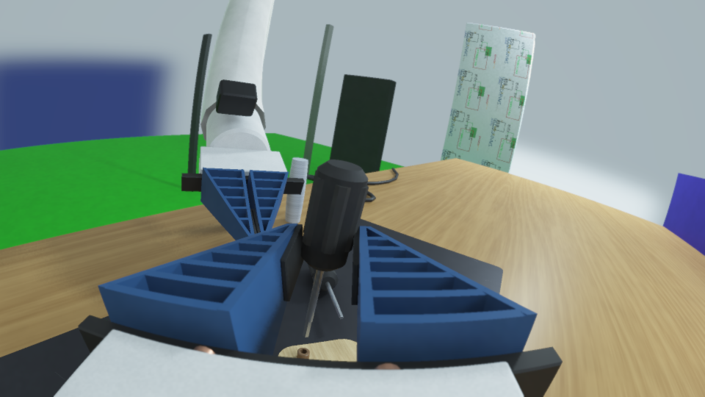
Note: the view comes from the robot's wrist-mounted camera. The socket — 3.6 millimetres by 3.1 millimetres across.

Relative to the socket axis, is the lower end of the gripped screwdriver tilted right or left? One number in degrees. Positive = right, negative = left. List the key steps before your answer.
Lower end at (305, 335)
50 mm back along its center line: (326, 243)
If it were straight, that would be at (319, 239)
The difference has a component of 7.6 px right
At about 2.58 px/mm, that's 7.6 / 2.58 = 2.9 mm
Its top leans asin(2.9 / 50) = 3° that way, so its lower end points left
Answer: -3
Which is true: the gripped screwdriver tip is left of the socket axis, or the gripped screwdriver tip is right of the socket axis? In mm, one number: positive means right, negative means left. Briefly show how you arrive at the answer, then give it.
Lower end at (305, 335), socket at (303, 351)
Gap along the axis ≈ 11.0 mm
Pushed straight in, it lands at (303, 351)
Its miss has a component of 0.2 px left
Scale that way ≈ 2.07 px/mm
Offset = 0.2 / 2.07 = 0.1 mm
Answer: -0.1
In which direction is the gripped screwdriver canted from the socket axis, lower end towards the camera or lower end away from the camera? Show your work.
Lower end at (305, 335)
50 mm back along its center line: (326, 243)
If it were straight, that would be at (319, 239)
The difference has a component of 2.5 px towards the camera
At about 1.08 px/mm, that's 2.5 / 1.08 = 2.3 mm
Its top leans asin(2.3 / 50) = 3° that way, so its lower end points away from the camera
Answer: Away
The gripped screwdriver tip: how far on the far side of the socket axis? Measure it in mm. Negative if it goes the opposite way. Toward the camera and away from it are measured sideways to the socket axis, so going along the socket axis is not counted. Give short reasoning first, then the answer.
Lower end at (305, 335), socket at (303, 351)
Gap along the axis ≈ 11.0 mm
Pushed straight in, it lands at (303, 351)
Its miss has a component of 0.2 px towards the camera
Scale that way ≈ 1.41 px/mm
Offset = 0.2 / 1.41 = 0.1 mm
Answer: -0.1
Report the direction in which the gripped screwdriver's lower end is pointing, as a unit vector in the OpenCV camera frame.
[-0.23, 0.92, 0.32]
